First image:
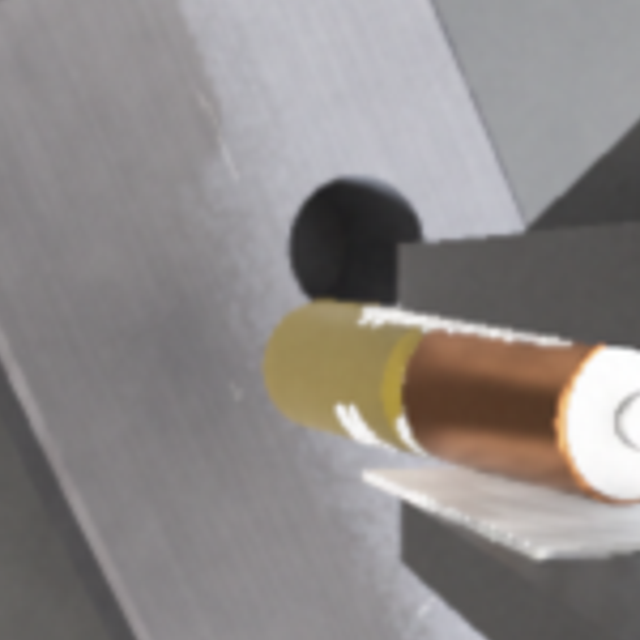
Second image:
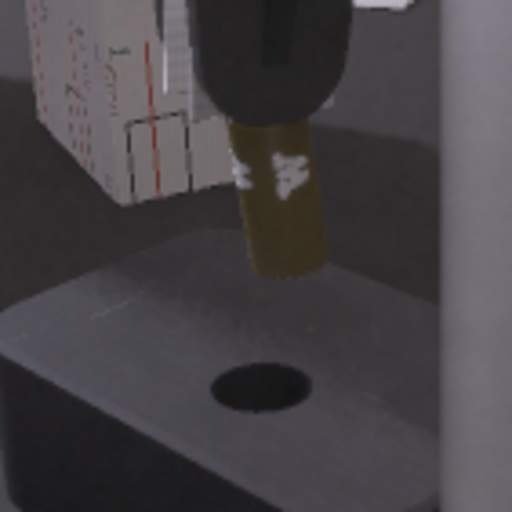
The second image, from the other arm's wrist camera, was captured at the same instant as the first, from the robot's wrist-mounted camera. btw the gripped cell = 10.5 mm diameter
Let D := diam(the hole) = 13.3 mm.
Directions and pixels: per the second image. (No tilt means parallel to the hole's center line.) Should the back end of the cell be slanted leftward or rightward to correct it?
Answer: It should be slanted rightward.

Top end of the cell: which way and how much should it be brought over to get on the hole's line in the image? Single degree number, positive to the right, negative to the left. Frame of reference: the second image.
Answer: 5°

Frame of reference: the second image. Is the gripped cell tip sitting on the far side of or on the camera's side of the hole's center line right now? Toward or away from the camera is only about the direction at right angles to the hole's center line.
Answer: far side

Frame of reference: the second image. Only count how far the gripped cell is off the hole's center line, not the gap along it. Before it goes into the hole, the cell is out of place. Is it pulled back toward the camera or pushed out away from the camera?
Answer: Pushed out

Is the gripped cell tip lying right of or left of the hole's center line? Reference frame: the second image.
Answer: right

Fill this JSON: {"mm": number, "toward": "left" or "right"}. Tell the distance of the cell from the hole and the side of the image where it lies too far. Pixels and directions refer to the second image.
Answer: {"mm": 4.7, "toward": "right"}

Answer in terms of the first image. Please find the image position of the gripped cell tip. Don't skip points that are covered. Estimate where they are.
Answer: (320, 364)

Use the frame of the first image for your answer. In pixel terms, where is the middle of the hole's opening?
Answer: (357, 247)

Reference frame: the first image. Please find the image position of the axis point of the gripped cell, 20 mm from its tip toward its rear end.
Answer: (438, 385)

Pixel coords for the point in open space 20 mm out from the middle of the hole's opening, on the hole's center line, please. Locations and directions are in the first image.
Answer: (446, 248)

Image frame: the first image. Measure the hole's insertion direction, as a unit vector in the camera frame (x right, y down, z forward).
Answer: [-0.37, 0.01, 0.93]

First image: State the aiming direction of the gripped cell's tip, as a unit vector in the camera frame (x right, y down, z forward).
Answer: [-0.46, 0.00, 0.89]

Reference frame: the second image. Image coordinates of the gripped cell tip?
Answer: (290, 262)

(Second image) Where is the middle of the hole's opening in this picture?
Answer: (261, 387)

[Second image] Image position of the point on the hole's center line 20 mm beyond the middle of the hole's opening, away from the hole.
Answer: (252, 248)

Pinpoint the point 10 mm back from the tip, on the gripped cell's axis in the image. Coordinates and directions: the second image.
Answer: (279, 195)

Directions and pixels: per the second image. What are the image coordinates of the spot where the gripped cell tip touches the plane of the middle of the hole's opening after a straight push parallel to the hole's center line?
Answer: (295, 344)

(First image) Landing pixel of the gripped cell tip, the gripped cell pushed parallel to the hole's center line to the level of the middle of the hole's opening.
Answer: (274, 354)
